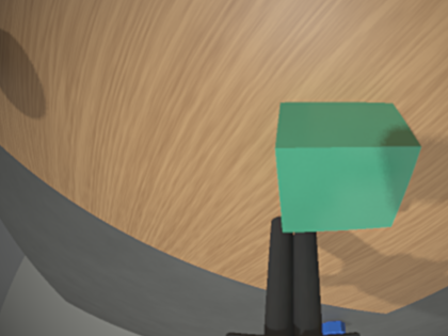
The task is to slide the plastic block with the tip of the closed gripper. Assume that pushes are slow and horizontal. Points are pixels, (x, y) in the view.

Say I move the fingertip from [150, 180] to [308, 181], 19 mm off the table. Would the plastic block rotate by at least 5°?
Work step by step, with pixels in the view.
In the view, it goes mostly right.
The center of mass is at [339, 167]. Projected to the push's height, it's at [342, 179].
The push's line passes through the center of mass.
Pushing right, through the center of mass, slides it with almost no turn.
Answer: No
